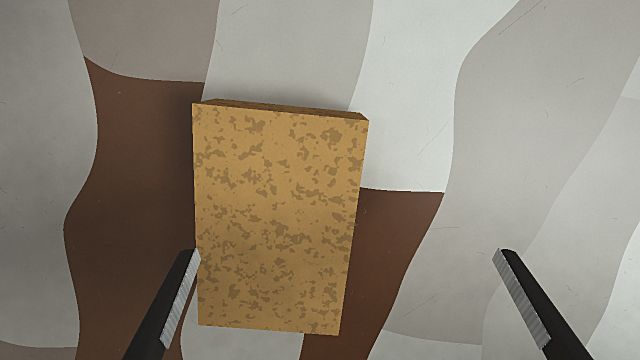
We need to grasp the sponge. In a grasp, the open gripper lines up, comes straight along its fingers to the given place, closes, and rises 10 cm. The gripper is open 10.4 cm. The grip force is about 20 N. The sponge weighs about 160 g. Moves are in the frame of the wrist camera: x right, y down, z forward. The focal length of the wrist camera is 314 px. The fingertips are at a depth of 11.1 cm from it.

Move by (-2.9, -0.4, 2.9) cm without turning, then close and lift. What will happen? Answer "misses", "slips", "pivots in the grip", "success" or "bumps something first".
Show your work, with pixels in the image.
Open fingertips: (160, 228) and (394, 228)
Their height above the table: 2.2 cm
Way in: clear.
The fingers overlap it by 0.8 cm from their tips.
Width at the pads: 6.6 cm
Once gripped, the pads press on it about 5° from head-on.
Weight: about 160 g
Center of mass: (278, 219)
The pads can hold that.
Answer: success
